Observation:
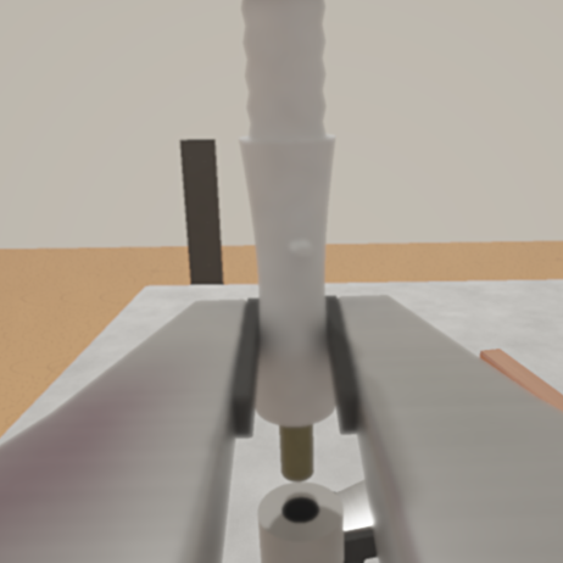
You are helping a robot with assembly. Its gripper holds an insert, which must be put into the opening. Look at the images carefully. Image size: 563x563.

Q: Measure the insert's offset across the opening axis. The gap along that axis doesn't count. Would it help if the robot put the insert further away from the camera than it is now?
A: No
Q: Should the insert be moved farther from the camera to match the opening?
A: No
